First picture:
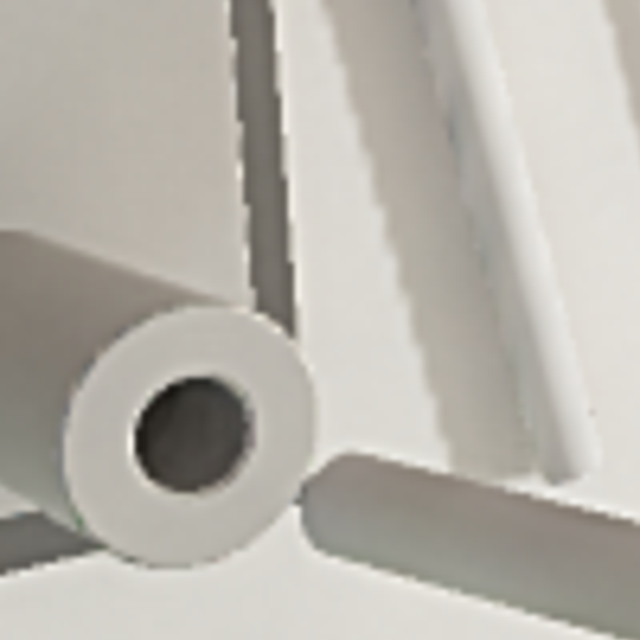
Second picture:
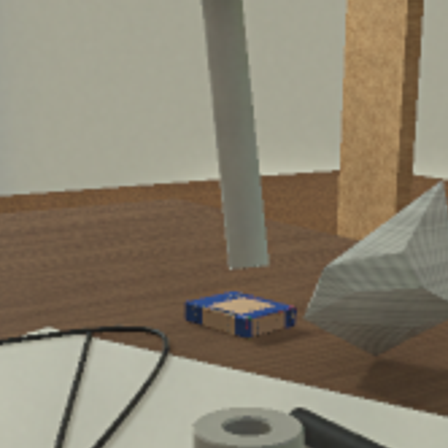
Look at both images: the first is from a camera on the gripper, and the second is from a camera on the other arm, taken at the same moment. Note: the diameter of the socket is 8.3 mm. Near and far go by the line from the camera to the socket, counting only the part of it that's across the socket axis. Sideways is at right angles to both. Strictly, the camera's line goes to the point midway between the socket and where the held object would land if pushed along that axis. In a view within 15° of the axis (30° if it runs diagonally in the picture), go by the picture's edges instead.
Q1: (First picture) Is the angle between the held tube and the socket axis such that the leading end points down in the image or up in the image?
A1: down

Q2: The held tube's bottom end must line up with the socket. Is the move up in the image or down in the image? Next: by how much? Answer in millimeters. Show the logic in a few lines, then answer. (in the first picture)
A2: Leading end at (344, 503), socket at (194, 435)
Gap along the axis ≈ 28.0 mm
Pushed straight in, it lands at (192, 431)
Its miss has a component of 3.6 px up in the image
Scale that way ≈ 14.7 px/mm
Offset = 3.6 / 14.7 = 0.2 mm
Answer: down, 0.2 mm

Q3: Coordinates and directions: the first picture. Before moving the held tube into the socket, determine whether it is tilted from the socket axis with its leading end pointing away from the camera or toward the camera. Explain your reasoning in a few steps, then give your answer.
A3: If it were straight, the held tube would be seen about 26° from end-on
It's seen about 39° from end-on
Its back end leans 39 - 26 = 13° away from the camera, so its leading end points toward the camera
Answer: toward
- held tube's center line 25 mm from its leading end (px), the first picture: (610, 574)
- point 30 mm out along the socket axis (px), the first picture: (358, 514)
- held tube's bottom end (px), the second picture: (249, 267)
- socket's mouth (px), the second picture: (248, 425)
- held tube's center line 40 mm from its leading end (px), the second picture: (223, 18)
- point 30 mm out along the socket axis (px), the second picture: (250, 255)
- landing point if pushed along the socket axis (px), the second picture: (246, 426)

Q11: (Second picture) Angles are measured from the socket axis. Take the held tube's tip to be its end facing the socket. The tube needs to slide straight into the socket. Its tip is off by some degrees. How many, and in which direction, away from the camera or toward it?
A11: 13 degrees, toward the camera.
